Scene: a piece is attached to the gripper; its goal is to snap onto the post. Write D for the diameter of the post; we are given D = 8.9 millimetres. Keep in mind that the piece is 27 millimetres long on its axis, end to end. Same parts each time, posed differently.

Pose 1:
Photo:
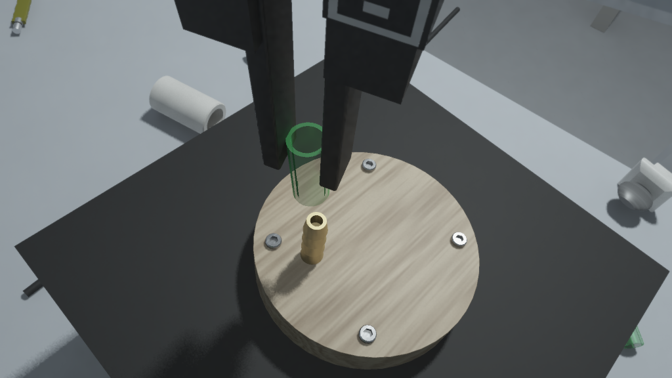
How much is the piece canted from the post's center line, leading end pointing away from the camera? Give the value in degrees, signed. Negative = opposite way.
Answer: 3

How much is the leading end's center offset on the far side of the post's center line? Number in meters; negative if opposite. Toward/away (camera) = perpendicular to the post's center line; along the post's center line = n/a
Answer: 0.0032
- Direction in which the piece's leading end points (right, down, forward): [0.00, 0.53, 0.85]

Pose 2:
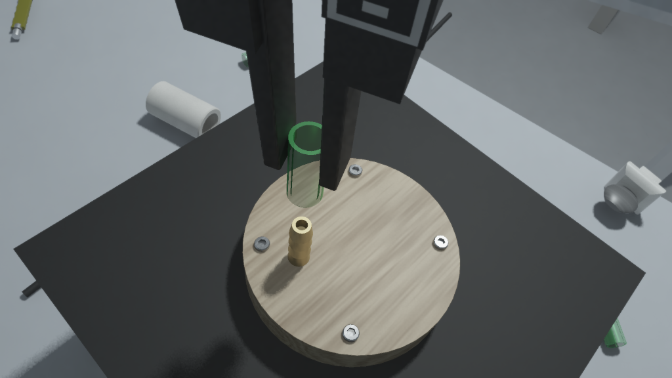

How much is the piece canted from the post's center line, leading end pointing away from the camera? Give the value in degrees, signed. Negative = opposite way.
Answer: 0

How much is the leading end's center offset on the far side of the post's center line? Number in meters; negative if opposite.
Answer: 0.0000
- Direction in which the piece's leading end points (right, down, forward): [-0.10, 0.56, 0.82]

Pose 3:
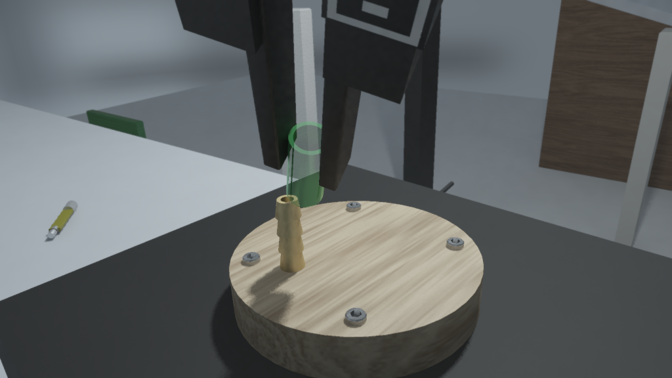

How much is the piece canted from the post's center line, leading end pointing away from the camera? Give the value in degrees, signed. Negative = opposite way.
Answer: 33

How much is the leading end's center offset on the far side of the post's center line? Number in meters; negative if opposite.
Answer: -0.0030
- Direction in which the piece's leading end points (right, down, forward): [-0.10, 0.56, 0.82]

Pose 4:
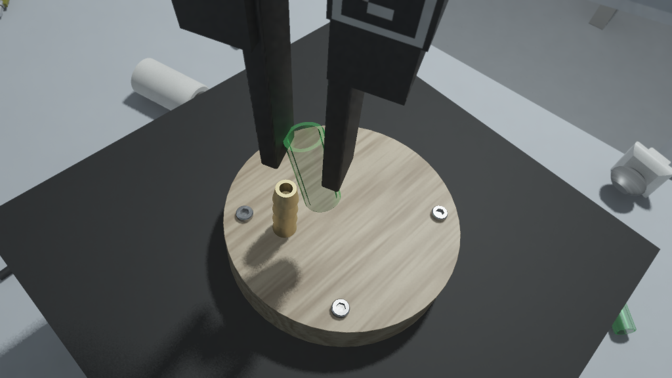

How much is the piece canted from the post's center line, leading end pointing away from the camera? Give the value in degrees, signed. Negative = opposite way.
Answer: -5

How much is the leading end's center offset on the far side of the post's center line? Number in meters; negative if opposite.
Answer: -0.0035
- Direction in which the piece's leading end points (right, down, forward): [0.17, 0.64, 0.75]

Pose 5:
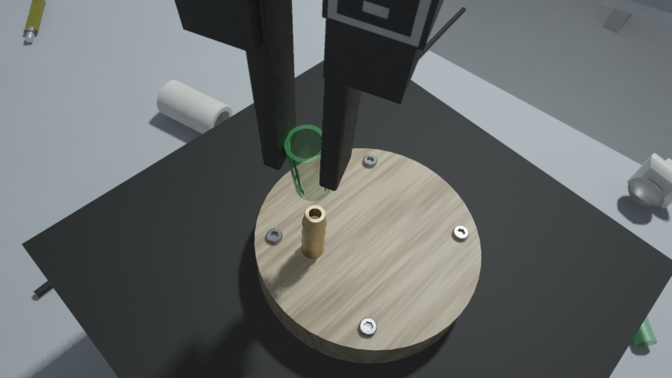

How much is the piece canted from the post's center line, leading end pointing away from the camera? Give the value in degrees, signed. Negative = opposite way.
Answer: 11

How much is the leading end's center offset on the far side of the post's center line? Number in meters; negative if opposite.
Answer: 0.0030
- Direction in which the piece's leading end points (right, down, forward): [0.03, 0.41, 0.91]

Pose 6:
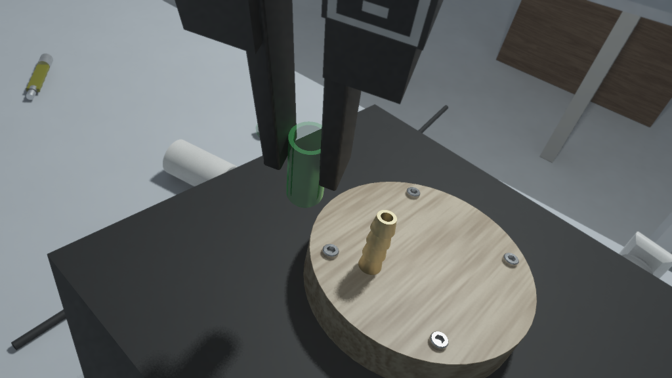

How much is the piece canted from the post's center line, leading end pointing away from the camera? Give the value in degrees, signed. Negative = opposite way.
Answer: 16

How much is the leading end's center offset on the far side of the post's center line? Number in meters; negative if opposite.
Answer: -0.0068
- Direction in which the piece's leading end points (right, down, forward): [-0.10, 0.56, 0.82]

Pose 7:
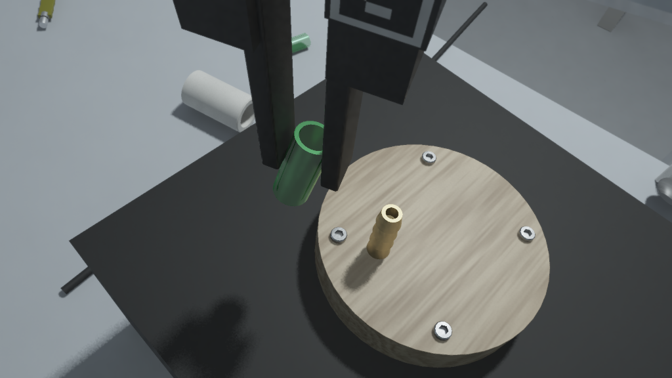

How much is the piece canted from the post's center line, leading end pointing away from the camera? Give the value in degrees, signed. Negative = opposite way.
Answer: -3
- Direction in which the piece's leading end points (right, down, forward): [-0.32, 0.55, 0.78]

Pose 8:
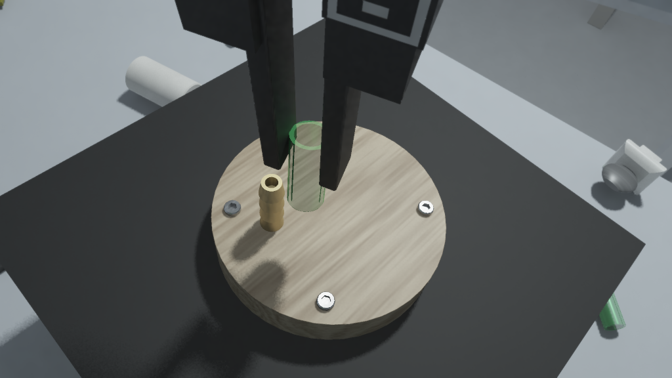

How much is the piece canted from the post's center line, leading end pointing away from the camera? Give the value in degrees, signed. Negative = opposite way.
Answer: -7

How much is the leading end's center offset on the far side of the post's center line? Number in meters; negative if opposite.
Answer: -0.0070
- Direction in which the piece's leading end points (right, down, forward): [-0.10, 0.66, 0.75]
